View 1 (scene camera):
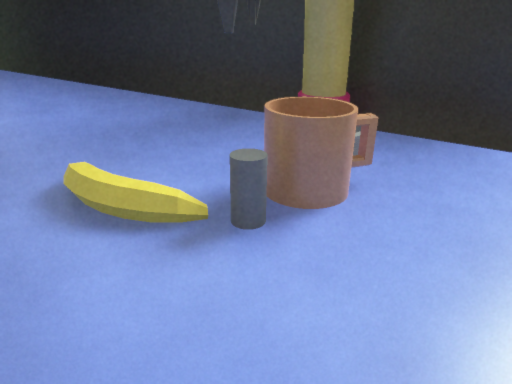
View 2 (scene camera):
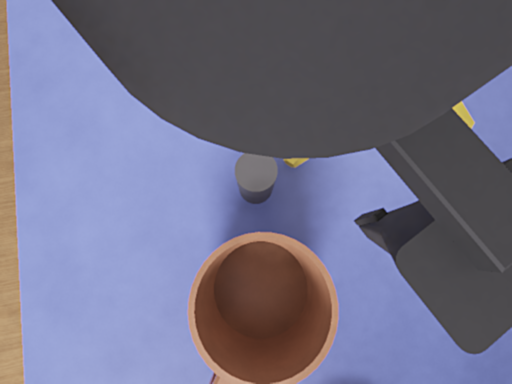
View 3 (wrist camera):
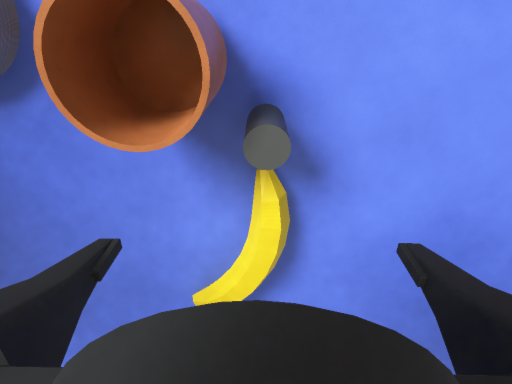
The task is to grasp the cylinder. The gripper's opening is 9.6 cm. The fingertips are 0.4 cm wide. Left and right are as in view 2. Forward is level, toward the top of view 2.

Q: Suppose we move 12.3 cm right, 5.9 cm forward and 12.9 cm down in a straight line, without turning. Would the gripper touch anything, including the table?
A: No.
